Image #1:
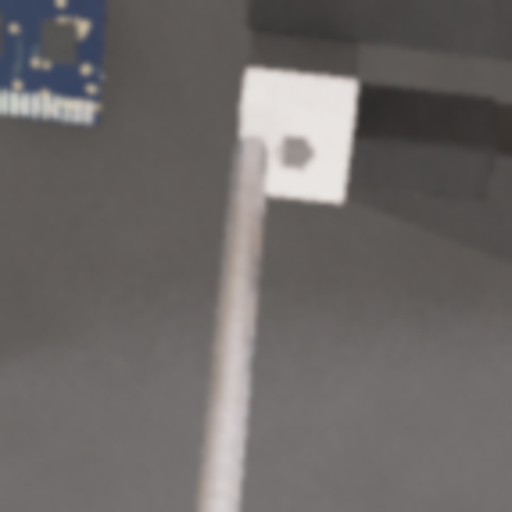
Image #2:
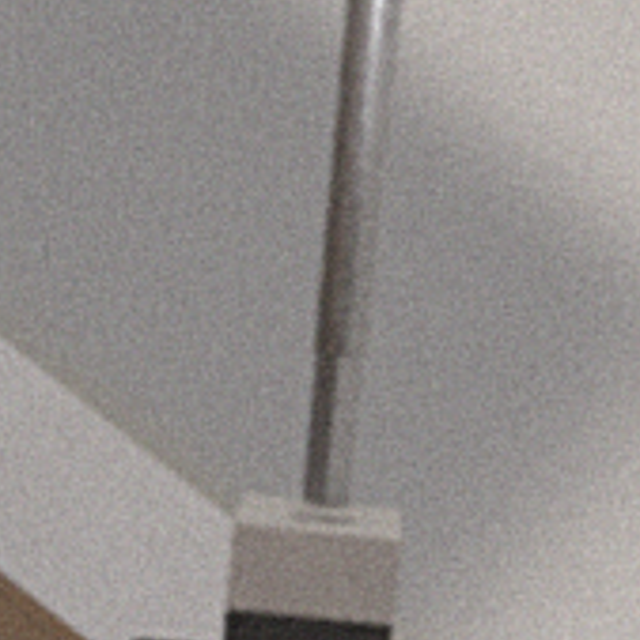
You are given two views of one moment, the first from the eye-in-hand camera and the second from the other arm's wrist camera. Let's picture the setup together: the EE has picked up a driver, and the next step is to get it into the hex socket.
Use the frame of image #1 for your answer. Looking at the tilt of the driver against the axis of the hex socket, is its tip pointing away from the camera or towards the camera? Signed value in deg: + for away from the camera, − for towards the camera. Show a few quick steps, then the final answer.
Tip at (252, 147)
30 mm back along its center line: (231, 363)
If it were straight, that would be at (223, 360)
The difference has a component of 1.5 px away from the camera
At about 8.07 px/mm, that's 1.5 / 8.07 = 0.2 mm
Its back end leans asin(0.2 / 30) = 0° that way
Final answer: 0

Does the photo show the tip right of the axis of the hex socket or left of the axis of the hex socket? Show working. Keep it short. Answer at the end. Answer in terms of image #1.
Tip at (252, 147), hex socket at (293, 153)
Gap along the axis ≈ 0.2 mm
Pushed straight in, it lands at (252, 146)
Its miss has a component of 41.8 px left
Scale that way ≈ 9.86 px/mm
Offset = 41.8 / 9.86 = 4.2 mm
Final answer: Left
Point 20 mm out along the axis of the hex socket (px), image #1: (277, 291)
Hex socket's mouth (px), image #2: (320, 515)
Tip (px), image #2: (325, 502)
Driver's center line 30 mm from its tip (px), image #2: (370, 44)
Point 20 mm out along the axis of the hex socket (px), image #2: (352, 204)
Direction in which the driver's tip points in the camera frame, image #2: [-0.10, 0.98, 0.16]
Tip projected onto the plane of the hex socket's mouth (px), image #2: (325, 505)
